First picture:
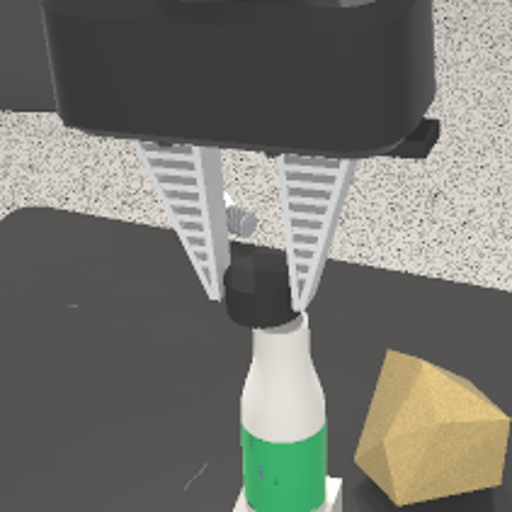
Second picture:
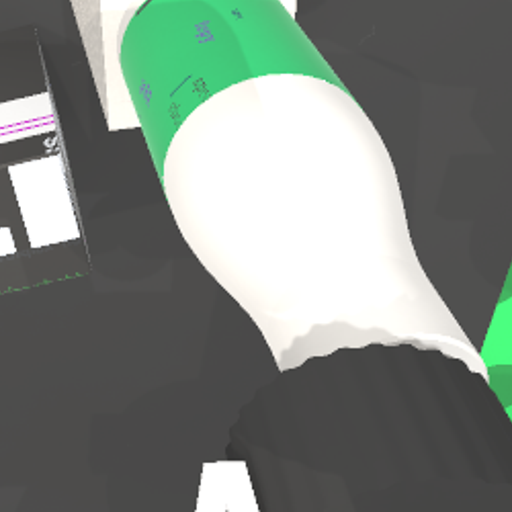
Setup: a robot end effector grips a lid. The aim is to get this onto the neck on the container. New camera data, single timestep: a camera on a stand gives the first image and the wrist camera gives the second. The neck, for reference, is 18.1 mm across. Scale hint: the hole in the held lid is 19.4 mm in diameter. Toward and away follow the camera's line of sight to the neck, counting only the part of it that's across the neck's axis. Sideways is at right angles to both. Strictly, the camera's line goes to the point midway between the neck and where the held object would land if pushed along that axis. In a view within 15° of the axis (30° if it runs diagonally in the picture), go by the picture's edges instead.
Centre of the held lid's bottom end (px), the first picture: [265, 307]
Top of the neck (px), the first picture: [280, 319]
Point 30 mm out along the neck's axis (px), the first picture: [278, 239]
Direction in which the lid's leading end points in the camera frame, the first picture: [0.13, 0.86, 0.50]
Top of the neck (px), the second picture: [397, 405]
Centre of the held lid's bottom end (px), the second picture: [361, 442]
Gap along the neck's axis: 3.6 mm
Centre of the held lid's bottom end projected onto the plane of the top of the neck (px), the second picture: [346, 409]
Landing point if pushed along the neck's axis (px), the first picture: [265, 316]
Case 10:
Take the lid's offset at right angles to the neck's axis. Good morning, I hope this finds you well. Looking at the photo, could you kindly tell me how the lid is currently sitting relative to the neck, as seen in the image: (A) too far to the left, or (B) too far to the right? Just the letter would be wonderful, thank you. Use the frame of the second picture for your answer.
A
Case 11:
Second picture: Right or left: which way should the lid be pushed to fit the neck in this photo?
It should be pushed to the right.
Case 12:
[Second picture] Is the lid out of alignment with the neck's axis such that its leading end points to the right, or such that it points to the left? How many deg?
3° right
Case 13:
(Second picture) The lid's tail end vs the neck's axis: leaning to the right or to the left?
Left
